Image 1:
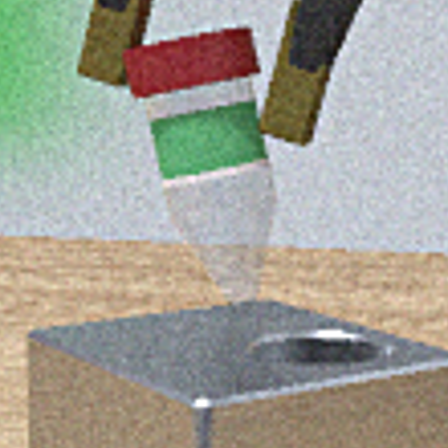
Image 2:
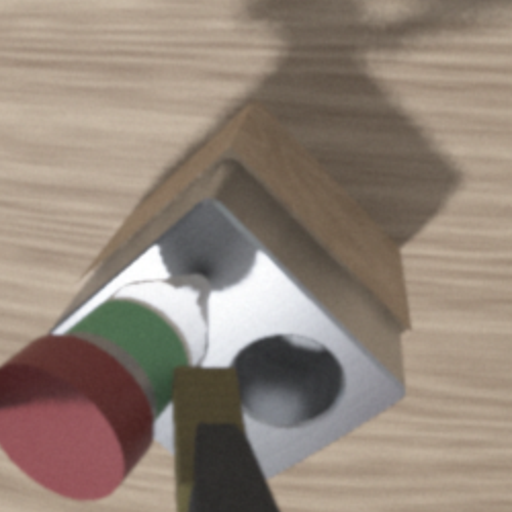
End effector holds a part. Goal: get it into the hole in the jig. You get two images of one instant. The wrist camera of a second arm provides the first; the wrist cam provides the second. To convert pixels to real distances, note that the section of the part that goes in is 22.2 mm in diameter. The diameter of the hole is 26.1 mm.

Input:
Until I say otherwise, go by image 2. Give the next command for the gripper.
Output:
Swing the part's back end 12 degrees right and 2 degrees toward the camera, pivoting on its tip. Move the part 25 mm right and 22 mm away from the camera. Then push it straight in.
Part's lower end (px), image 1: (245, 302)
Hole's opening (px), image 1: (318, 347)
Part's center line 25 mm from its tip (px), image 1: (219, 185)
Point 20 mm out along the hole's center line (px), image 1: (319, 243)
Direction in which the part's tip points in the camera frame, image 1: [0.20, 0.97, 0.15]
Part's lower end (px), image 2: (198, 286)
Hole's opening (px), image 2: (285, 383)
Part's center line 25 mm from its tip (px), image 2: (143, 343)
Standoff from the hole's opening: 3 mm
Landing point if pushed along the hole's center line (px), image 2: (201, 280)
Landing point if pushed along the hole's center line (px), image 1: (245, 316)

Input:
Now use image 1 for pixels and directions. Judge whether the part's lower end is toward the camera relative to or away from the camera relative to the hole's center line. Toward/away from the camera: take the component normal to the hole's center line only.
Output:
Away

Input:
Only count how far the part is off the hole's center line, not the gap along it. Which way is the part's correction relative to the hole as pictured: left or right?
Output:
Right

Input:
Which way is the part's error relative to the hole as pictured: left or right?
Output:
Left
